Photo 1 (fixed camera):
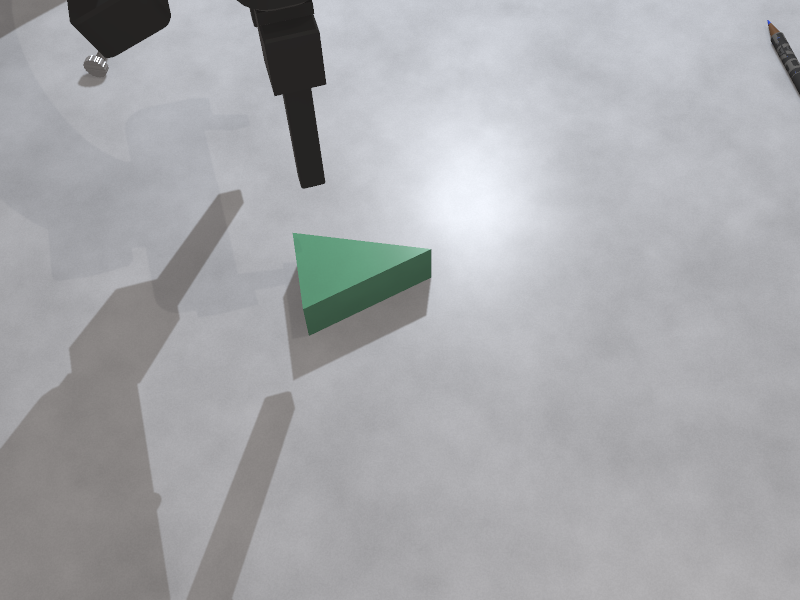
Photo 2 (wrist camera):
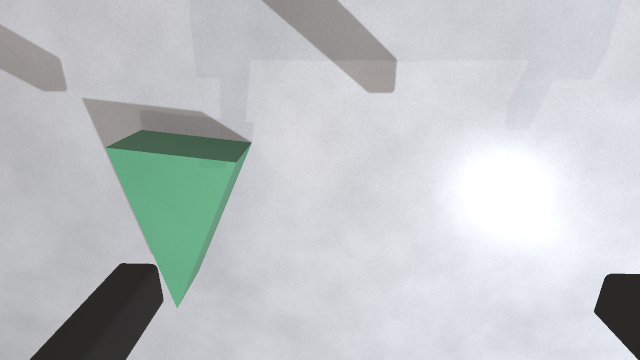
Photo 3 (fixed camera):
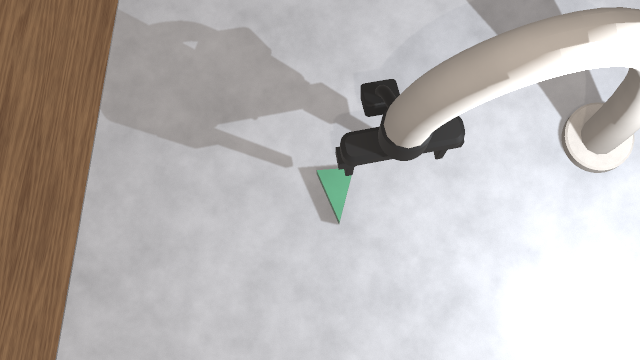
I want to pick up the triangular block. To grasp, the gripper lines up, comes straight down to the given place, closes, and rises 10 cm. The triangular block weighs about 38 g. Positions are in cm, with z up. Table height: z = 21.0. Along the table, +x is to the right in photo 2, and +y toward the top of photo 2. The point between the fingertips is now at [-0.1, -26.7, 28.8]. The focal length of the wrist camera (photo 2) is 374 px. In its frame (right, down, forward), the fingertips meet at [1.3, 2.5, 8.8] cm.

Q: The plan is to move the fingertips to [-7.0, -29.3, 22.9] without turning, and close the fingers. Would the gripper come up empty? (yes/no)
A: no
